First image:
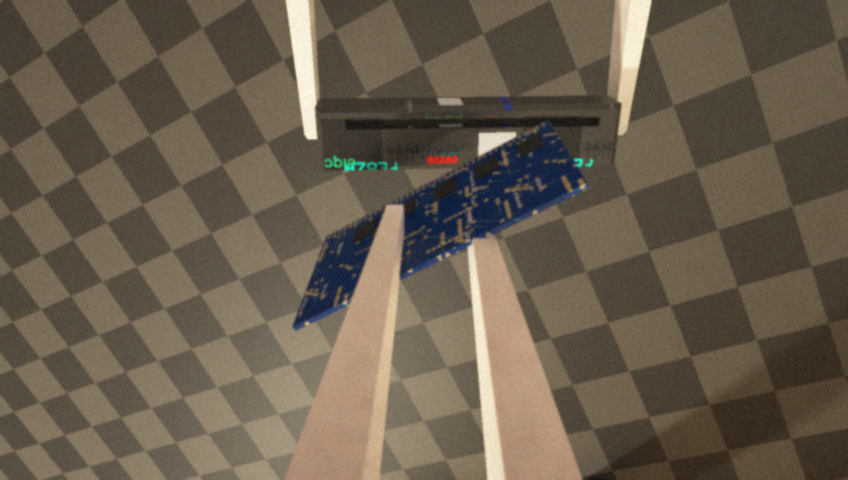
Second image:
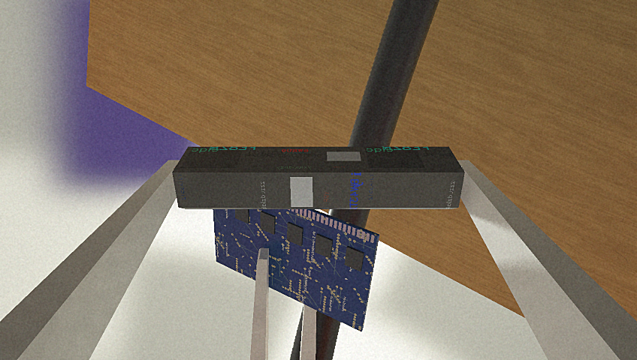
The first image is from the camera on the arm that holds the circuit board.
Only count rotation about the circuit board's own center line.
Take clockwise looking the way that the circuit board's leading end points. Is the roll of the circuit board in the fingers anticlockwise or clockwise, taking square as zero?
anticlockwise

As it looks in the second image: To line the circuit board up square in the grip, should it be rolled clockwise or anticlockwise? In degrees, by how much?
anticlockwise, 30°

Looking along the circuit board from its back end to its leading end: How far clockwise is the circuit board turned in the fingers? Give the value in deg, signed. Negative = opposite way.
-30

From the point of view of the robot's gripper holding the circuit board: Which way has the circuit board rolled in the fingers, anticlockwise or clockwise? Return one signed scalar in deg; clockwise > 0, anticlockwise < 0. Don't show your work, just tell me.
-30

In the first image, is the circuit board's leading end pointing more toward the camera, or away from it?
away

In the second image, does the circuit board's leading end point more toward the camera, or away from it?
toward
